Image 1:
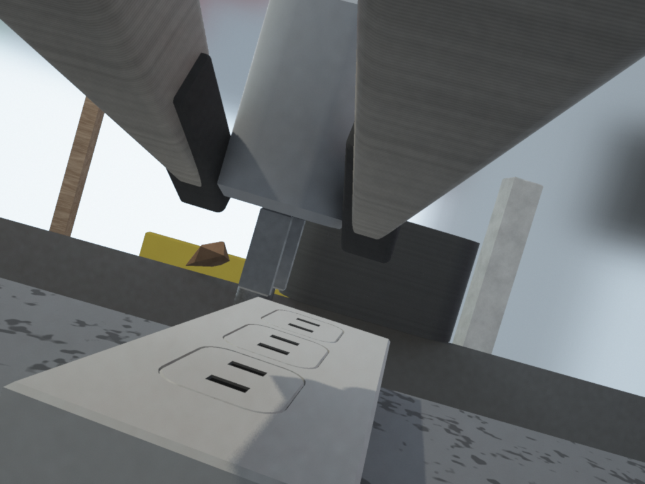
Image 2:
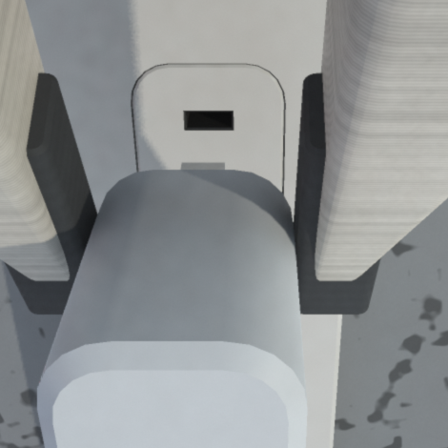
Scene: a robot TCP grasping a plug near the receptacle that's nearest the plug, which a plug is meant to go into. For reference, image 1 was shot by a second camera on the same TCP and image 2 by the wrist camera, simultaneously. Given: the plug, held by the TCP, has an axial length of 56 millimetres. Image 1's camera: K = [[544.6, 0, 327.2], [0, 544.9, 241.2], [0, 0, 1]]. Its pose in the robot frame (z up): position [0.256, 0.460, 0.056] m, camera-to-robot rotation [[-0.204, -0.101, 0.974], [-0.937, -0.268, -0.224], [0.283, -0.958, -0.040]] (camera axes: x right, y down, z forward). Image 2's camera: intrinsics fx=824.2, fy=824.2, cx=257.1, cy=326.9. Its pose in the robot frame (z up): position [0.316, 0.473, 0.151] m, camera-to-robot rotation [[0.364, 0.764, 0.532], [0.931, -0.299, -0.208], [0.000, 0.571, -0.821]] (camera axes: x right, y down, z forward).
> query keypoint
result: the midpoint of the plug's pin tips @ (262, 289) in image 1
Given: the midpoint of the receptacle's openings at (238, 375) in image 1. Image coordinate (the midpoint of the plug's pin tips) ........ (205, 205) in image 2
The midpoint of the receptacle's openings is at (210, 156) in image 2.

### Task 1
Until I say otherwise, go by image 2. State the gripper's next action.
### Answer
It's lined up and straight, so slide it straight in.
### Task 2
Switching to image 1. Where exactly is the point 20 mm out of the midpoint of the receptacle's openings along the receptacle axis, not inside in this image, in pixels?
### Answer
(265, 282)
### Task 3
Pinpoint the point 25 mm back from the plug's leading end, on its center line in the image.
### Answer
(297, 170)
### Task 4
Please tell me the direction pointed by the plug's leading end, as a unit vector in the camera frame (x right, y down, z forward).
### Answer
[-0.28, 0.96, 0.04]
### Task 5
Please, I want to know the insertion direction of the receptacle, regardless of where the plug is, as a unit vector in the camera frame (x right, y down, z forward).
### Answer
[-0.28, 0.96, 0.04]
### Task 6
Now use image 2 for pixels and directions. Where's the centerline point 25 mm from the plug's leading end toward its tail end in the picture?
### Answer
(194, 293)
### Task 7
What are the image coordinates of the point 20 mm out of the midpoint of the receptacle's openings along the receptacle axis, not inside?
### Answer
(203, 209)
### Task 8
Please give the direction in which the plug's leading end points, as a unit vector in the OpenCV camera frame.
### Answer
[0.00, -0.57, 0.82]
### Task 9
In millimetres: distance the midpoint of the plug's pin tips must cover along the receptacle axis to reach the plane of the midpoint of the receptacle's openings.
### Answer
18 mm
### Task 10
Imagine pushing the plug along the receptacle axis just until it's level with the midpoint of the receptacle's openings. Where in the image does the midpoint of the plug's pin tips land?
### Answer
(210, 156)
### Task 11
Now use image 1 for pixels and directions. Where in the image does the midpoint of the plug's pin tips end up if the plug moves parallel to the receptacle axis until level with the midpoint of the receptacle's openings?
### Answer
(237, 375)
